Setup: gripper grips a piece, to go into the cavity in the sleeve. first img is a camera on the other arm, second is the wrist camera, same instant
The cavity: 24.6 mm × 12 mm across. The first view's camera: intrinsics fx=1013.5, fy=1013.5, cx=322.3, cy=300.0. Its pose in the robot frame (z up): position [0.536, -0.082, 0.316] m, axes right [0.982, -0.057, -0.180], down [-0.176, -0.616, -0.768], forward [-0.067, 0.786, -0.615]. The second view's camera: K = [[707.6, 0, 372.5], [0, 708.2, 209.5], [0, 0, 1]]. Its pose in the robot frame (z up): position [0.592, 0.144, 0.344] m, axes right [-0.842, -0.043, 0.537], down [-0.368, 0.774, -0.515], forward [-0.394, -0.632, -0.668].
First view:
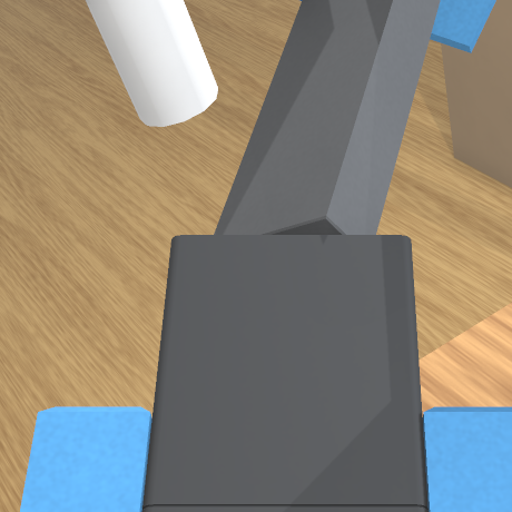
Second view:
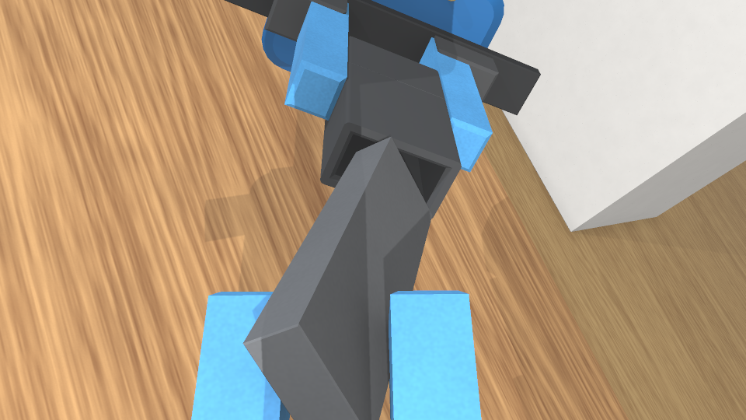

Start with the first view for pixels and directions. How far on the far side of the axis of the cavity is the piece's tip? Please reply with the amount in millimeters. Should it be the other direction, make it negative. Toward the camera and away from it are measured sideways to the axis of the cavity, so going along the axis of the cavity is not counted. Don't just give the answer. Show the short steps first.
The first view: tip at (285, 255), cavity at (292, 277)
The second view: tip at (394, 183), cavity at (390, 173)
Let g be the gap along the axis, d the offset away from the first view's camera, and s the offset to the right in the first view
s ≈ -1.0 mm
In the first view it looks 3.0 mm out along the axis: 0.81 g - 0.59 d = 3.0
In the second view it looks 2.5 mm out along the axis: 0.51 g + 0.78 d - 0.37 s = 2.5
Solving: g = 3.9 mm, d = 0.2 mm
Answer: 0.2

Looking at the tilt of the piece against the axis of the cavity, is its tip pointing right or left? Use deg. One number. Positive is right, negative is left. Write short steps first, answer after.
Tip at (285, 255)
30 mm back along its center line: (337, 97)
If it were straight, that would be at (289, 99)
The difference has a component of 47.4 px right
At about 6.54 px/mm, that's 47.4 / 6.54 = 7.2 mm
Its back end leans asin(7.2 / 30) = 14° that way, so its tip points left
Answer: -14

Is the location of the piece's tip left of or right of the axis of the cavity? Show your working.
Tip at (285, 255), cavity at (292, 277)
Gap along the axis ≈ 3.9 mm
Pushed straight in, it lands at (285, 278)
Its miss has a component of 7.5 px left
Scale that way ≈ 7.43 px/mm
Offset = 7.5 / 7.43 = 1.0 mm
Answer: left

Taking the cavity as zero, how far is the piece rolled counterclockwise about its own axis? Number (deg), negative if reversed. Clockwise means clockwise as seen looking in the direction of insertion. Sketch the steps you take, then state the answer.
Across its tip, its midline runs from (263, 235) to (307, 274)
Matched to the cavity, that would run from (284, 235) to (287, 274)
So it's rolled about 39° clockwise
Answer: -39

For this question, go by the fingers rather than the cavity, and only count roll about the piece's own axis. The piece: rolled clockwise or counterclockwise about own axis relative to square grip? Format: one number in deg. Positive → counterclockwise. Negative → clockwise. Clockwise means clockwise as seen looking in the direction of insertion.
28

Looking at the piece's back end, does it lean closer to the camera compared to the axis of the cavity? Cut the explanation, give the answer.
yes

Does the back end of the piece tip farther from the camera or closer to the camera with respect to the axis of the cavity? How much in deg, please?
4 deg closer
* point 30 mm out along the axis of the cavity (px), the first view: (296, 116)
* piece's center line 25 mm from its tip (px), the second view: (375, 229)
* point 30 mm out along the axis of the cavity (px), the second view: (396, 246)
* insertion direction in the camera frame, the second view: [-0.02, -0.55, 0.83]
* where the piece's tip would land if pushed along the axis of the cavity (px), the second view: (394, 175)
